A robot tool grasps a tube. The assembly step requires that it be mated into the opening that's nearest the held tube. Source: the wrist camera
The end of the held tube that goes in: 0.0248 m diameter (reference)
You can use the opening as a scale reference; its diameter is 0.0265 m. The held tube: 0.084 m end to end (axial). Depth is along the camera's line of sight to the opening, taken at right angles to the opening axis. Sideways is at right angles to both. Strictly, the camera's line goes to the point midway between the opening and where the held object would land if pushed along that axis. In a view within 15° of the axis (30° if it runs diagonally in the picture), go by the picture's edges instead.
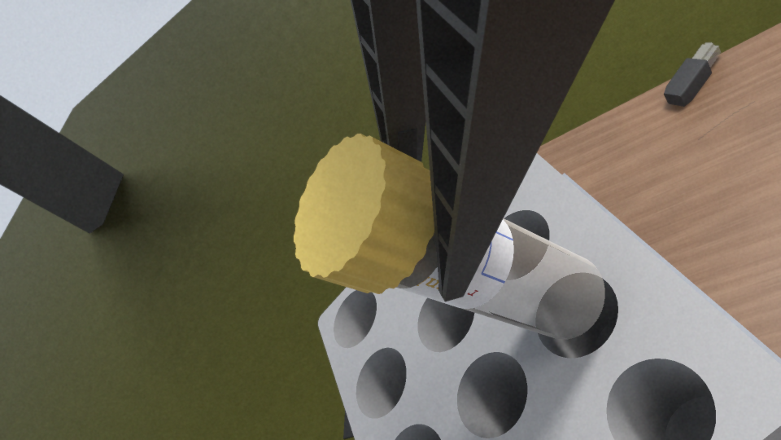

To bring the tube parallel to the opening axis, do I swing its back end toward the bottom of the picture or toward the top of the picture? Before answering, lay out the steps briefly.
Tip at (567, 297)
50 mm back along its center line: (449, 249)
If it were straight, that would be at (460, 223)
The difference has a component of 28.3 px toward the bottom of the picture
At about 4.18 px/mm, that's 28.3 / 4.18 = 6.8 mm
Its back end leans asin(6.8 / 50) = 8° that way, so its tip points toward the top of the picture
Answer: Up

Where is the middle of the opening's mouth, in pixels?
(574, 314)

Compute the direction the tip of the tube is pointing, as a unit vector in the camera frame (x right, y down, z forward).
[0.75, 0.30, 0.59]

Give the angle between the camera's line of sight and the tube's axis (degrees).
35°

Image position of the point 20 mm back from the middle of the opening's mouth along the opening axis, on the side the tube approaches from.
(538, 289)

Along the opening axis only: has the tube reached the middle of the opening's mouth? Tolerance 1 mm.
No

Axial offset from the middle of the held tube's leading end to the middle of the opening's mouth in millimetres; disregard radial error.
6.8 mm

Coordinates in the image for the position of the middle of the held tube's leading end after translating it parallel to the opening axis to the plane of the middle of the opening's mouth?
(578, 305)

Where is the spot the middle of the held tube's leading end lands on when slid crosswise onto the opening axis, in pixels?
(563, 306)

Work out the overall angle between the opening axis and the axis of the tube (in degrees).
8°

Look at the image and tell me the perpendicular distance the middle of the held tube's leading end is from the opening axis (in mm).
2.9 mm
